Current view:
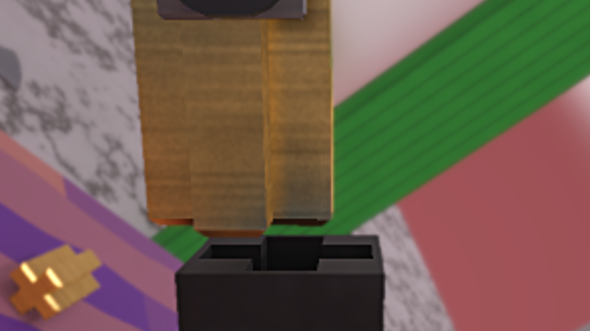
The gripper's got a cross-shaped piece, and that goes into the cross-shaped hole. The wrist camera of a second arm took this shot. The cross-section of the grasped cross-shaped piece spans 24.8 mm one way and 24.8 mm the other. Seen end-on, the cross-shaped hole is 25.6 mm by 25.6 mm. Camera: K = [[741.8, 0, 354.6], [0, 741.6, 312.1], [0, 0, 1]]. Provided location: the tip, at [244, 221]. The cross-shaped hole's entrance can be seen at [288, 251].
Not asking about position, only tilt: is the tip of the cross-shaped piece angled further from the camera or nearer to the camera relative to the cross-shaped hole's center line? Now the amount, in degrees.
further, 1 degree
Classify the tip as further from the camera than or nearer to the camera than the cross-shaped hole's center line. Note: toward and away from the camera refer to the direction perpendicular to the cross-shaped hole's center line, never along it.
nearer
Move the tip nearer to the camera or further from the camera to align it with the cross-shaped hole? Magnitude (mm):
further, 6.5 mm
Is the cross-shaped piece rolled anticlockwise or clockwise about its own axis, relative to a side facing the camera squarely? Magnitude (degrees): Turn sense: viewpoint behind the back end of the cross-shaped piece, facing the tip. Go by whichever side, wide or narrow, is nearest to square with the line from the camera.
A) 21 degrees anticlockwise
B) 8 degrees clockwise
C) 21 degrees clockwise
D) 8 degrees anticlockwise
B
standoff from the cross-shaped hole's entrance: 5.9 mm
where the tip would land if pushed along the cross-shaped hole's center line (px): [246, 262]
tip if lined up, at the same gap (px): [287, 213]
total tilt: 1 degree
